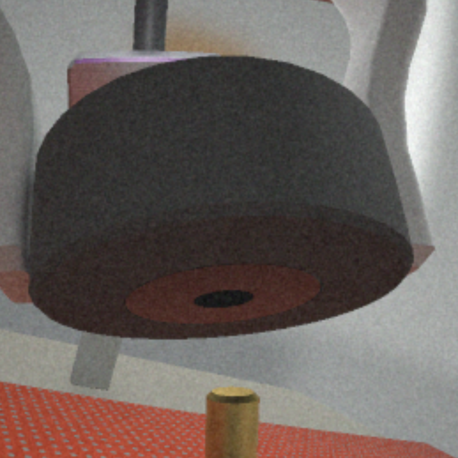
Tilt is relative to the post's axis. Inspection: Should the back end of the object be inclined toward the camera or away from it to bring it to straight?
The back end should be inclined 18° toward the camera.
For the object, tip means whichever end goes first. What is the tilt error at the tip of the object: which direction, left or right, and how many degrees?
Right, 6°
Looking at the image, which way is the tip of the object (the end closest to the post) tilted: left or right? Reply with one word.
right
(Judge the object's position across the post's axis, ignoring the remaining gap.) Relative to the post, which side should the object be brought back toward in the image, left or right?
Right
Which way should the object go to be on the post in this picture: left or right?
right
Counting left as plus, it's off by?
1.3 mm
